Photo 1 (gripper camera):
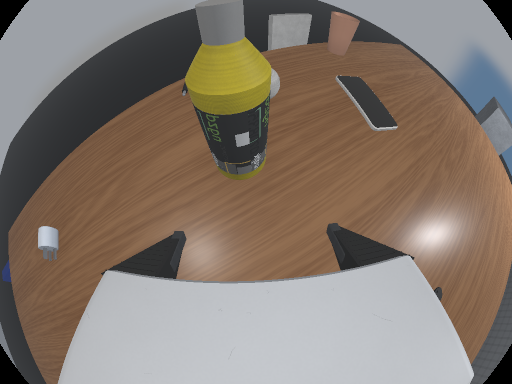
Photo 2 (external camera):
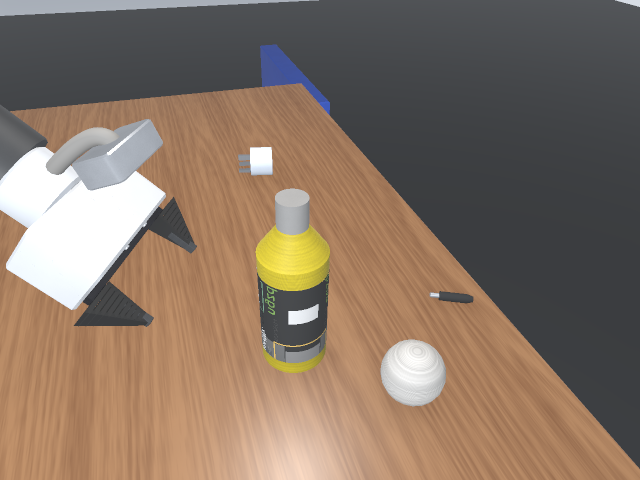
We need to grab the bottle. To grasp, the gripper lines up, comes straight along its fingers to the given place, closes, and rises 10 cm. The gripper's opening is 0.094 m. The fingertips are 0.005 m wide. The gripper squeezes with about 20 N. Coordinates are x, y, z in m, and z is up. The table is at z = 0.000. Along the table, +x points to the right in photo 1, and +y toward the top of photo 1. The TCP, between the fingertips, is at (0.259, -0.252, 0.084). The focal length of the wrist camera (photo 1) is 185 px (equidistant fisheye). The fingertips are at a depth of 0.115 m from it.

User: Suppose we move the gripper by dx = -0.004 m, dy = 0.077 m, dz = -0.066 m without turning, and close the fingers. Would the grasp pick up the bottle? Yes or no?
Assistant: No
